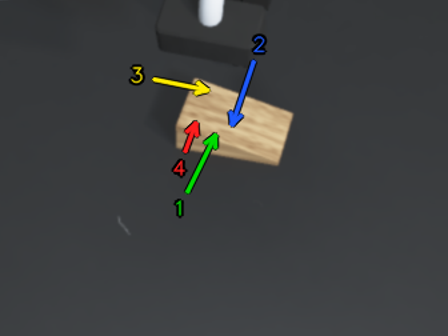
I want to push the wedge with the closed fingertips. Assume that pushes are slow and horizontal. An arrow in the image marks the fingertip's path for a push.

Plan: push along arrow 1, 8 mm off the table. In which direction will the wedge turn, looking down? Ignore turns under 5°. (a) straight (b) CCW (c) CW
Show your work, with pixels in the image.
The push goes from [187, 191] to [215, 135].
In the image, it goes mostly up.
The center of mass is at [223, 122].
The push's line passes through the center of mass.
Pushing up, through the center of mass, slides it with almost no turn.
Answer: a
